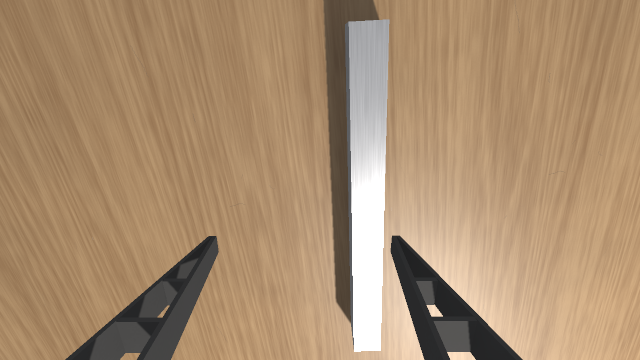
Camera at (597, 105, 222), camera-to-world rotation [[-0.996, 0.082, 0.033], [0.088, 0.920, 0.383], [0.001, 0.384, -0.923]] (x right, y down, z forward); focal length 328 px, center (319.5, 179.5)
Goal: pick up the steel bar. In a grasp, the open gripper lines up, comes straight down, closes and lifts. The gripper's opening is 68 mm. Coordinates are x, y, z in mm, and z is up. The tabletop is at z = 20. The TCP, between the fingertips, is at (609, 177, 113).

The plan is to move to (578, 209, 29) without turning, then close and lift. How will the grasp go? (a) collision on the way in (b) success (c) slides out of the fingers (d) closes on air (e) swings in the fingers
b

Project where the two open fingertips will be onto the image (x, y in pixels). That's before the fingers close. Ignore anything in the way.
(310, 210) and (413, 210)
